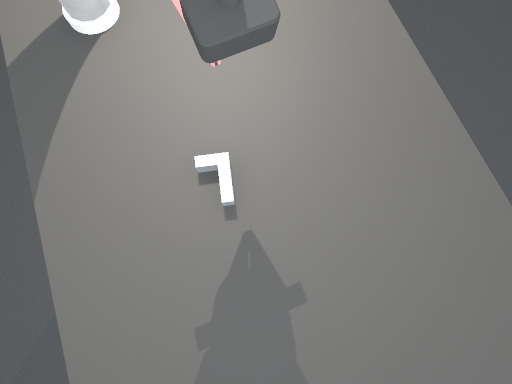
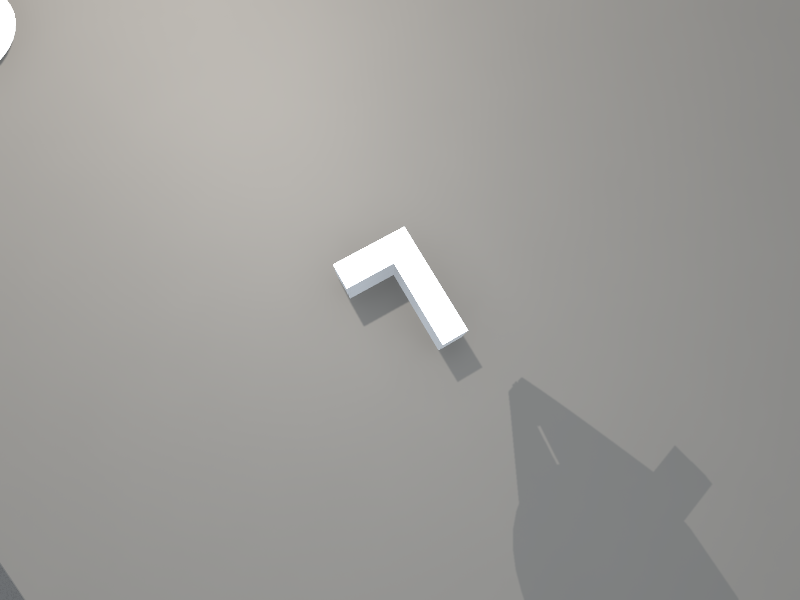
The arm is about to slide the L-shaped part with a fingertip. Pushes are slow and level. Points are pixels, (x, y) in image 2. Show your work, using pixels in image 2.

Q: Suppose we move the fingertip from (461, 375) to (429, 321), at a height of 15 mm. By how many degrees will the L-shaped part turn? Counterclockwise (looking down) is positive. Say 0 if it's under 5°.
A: Center of mass: (404, 283)
Looking along the push, its line passes 1 mm right of the center of mass.
That leaves almost no lever to turn it.
Answer: 0
